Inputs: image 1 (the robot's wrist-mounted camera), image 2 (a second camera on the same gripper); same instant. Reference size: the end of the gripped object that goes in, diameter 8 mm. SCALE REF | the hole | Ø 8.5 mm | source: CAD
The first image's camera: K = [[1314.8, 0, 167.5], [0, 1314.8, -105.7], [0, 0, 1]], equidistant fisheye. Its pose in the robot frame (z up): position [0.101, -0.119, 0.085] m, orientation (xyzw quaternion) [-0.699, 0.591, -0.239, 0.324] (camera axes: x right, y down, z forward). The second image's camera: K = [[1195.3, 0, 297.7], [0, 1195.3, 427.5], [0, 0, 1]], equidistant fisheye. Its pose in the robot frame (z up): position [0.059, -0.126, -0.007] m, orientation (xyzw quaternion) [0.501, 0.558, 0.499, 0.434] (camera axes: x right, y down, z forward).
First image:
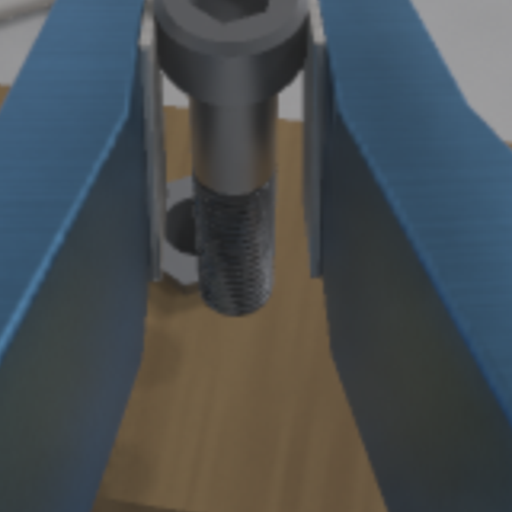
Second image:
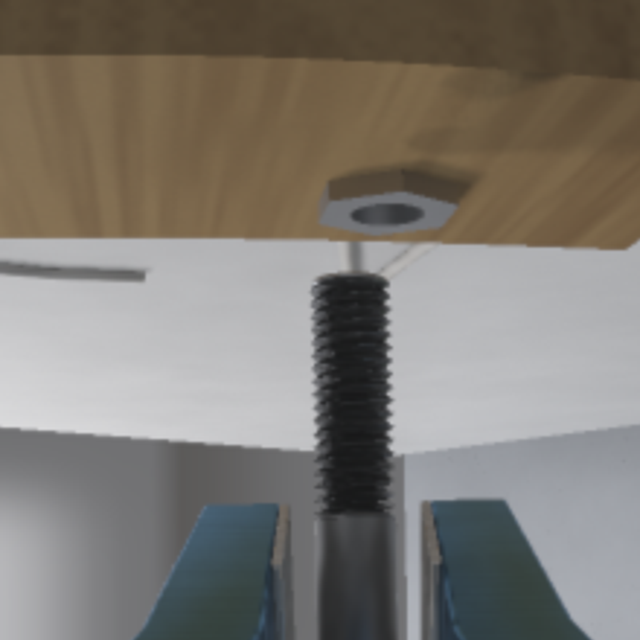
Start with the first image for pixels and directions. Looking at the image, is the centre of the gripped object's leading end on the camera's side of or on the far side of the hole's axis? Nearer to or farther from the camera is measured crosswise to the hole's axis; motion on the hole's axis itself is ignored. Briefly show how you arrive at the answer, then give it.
The first image: tip at (235, 286), hole at (197, 225)
The second image: tip at (349, 281), hole at (387, 214)
Let g be the gap along the axis, d the offset away from the first image's camera, and s the offset to the right in the first image
s ≈ 4.0 mm
In the first image it looks -6.7 mm out along the axis: 0.54 g + 0.84 d - 0.02 s = -6.7
In the second image it looks 6.4 mm out along the axis: 0.95 g + 0.3 d = 6.4
Solving: g = 11.6 mm, d = -15.3 mm
=> camera's side
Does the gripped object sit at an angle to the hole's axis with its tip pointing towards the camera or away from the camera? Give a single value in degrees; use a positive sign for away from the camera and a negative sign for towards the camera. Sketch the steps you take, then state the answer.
If it were straight, the gripped object would be seen about 30° from end-on
It's seen about 30° from end-on
Its rear end leans 30 - 30 = 0°
=> 0
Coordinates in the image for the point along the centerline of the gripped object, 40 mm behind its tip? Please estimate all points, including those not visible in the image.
(231, 38)
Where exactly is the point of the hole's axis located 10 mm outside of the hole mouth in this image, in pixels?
(194, 178)
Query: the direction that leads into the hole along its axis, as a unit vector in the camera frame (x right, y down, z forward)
[0.05, 0.74, 0.68]
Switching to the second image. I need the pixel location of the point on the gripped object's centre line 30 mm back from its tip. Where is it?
(356, 590)
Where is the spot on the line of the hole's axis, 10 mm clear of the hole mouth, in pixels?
(390, 301)
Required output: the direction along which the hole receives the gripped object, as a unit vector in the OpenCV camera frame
[-0.02, -0.99, 0.13]
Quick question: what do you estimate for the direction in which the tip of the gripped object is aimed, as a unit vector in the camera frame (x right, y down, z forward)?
[-0.02, -0.99, 0.13]
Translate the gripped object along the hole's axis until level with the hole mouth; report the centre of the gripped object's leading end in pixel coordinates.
(346, 170)
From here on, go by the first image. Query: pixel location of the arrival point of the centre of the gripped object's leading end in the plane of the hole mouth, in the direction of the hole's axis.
(236, 337)
